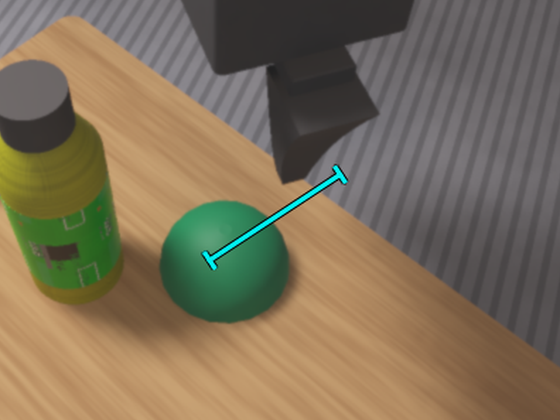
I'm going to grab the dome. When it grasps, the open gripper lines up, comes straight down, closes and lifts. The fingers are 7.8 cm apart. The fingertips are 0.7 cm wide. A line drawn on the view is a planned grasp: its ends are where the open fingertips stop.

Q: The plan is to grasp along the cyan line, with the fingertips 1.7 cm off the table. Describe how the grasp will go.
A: A finger hits the dome on the way in.
